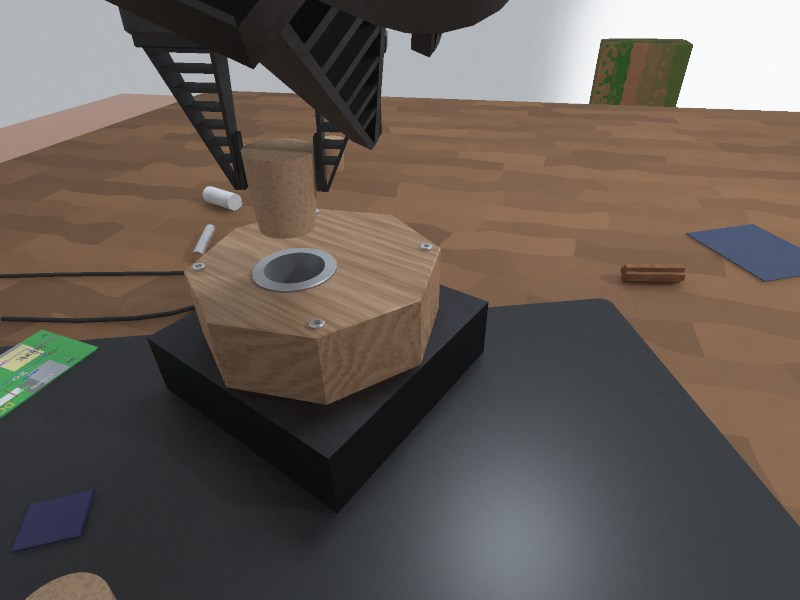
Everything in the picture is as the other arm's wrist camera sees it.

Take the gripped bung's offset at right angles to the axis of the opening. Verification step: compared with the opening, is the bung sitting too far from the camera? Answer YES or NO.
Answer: YES
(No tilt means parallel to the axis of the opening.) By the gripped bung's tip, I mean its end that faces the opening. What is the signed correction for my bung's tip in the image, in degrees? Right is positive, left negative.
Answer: 3°
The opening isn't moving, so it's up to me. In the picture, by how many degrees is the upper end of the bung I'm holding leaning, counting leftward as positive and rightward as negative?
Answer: -3°
